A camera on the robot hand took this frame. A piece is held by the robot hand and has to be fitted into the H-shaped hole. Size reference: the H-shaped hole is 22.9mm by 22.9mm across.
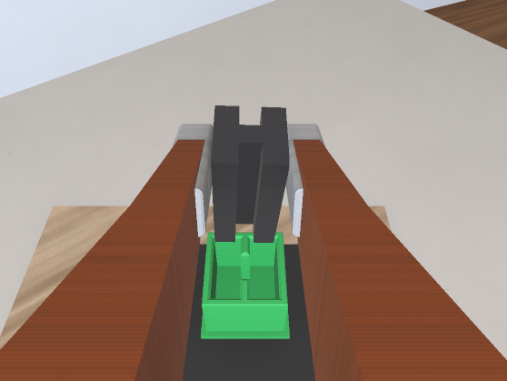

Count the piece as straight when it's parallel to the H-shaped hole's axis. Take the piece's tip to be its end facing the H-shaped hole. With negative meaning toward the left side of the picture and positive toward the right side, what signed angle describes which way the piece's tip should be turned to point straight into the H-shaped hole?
+2°

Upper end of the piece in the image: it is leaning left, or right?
right

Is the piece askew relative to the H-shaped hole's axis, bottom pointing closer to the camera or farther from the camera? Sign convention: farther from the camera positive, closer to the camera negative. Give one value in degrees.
6

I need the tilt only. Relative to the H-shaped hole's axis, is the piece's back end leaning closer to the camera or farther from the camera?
closer

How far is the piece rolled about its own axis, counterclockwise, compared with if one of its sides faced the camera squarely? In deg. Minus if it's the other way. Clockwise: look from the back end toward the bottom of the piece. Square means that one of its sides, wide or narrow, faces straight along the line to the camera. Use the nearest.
3

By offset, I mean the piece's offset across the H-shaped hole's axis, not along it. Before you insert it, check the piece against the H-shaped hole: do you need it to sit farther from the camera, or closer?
Closer

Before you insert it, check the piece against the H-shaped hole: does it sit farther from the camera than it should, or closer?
Farther

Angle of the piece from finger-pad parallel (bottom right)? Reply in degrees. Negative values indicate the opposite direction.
-3

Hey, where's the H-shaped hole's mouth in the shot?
(245, 265)

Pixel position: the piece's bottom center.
(244, 216)

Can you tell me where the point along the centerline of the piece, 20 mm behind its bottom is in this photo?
(246, 185)

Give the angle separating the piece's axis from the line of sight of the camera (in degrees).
29

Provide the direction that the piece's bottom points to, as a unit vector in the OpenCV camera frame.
[-0.04, 0.60, 0.80]

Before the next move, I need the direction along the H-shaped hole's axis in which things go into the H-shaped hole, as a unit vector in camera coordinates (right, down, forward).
[0.00, 0.69, 0.73]

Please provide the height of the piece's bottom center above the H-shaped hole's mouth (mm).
9.6

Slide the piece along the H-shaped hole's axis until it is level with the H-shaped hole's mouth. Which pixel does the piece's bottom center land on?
(244, 231)

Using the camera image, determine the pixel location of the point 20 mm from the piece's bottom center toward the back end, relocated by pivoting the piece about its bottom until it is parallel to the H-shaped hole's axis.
(244, 179)
